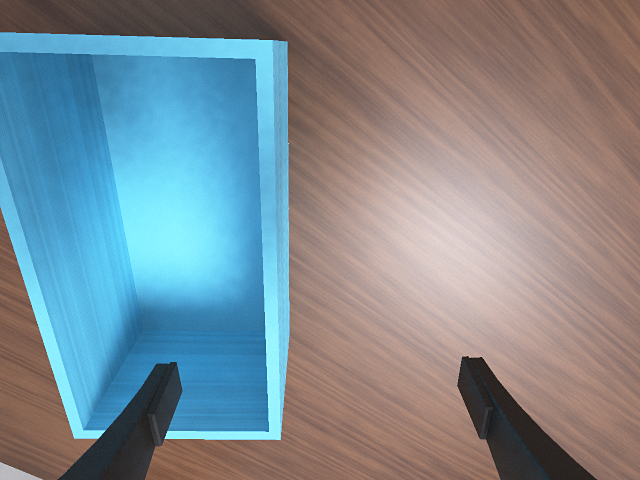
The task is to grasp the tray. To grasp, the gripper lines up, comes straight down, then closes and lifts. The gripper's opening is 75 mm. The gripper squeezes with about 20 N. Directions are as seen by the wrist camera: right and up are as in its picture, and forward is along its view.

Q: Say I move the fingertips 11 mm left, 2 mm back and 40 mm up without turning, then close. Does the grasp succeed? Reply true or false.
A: false

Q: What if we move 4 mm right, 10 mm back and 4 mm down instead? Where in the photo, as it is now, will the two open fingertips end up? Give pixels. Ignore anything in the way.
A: (183, 405) and (488, 399)

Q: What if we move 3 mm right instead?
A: (189, 376) and (468, 370)

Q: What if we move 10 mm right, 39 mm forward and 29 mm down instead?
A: (244, 422) and (451, 417)

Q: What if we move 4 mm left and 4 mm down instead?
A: (164, 391) and (443, 385)

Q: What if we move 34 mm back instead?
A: (118, 436) and (520, 428)
